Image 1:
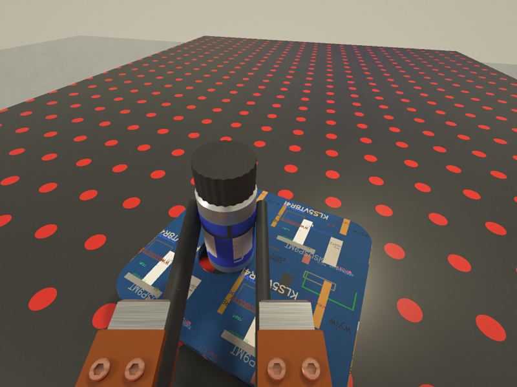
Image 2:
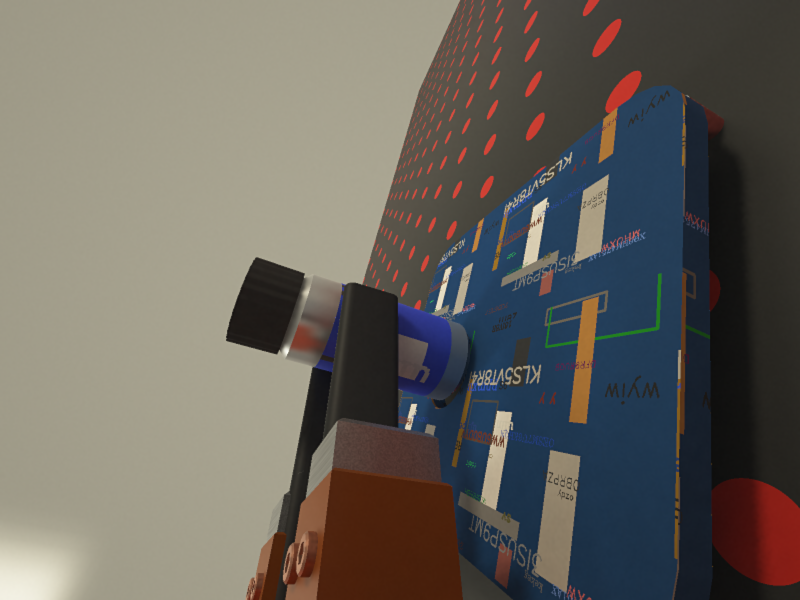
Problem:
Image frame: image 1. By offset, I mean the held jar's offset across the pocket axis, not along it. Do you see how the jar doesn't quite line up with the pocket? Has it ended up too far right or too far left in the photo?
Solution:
It's ended up too far right.
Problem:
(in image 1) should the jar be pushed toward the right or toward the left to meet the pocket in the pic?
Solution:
toward the left
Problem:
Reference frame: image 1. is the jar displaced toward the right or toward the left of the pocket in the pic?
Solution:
toward the right
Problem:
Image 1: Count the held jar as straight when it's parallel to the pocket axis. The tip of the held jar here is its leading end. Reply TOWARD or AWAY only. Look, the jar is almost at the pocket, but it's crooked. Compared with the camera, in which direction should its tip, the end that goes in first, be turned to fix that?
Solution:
TOWARD
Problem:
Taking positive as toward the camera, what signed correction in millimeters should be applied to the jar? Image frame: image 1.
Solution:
-2.5 mm
